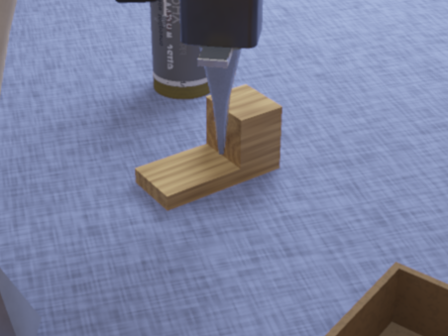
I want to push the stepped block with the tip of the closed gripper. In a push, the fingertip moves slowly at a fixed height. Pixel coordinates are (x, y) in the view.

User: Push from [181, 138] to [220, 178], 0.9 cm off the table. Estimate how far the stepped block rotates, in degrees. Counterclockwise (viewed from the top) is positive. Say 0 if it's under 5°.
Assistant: 44
